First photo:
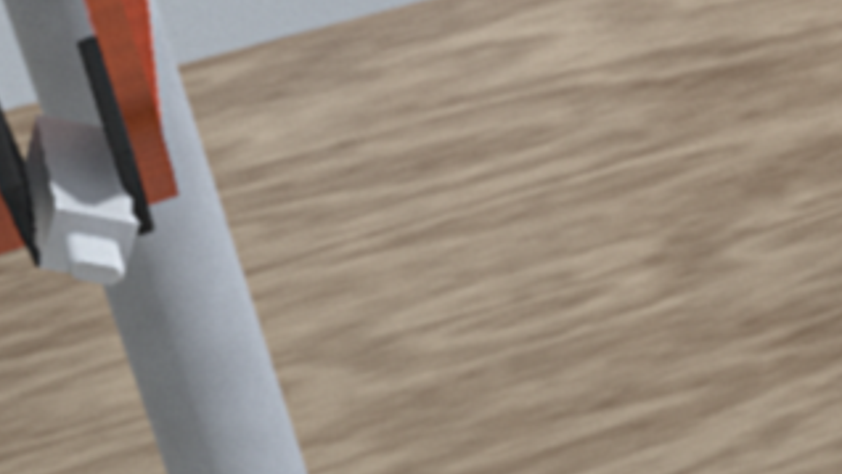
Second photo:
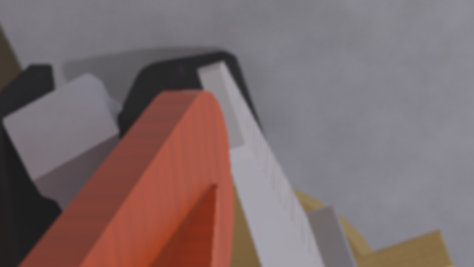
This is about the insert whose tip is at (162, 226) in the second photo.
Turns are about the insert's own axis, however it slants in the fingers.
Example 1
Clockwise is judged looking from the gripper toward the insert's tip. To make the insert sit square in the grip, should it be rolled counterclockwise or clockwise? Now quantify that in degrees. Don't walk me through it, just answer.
31.3° clockwise
